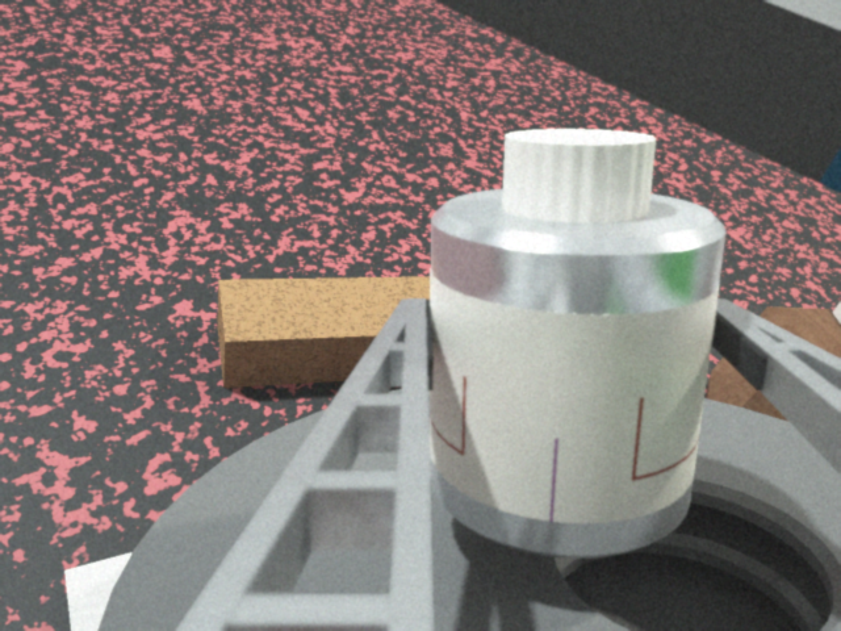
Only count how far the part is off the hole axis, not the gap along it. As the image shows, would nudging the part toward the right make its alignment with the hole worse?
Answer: No
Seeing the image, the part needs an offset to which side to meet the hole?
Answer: The right
